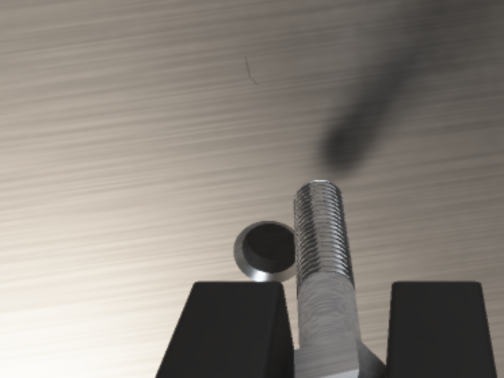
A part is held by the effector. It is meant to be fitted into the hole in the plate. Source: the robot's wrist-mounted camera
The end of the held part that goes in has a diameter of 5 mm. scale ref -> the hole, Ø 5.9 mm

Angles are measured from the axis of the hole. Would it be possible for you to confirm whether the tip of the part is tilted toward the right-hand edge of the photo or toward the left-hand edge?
It is tilted toward the left-hand edge.

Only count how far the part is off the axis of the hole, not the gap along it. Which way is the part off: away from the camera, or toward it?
toward

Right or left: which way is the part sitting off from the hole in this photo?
right

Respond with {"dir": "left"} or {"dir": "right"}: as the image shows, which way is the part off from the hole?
{"dir": "right"}

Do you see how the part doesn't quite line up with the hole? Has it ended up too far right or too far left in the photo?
It's ended up too far right.
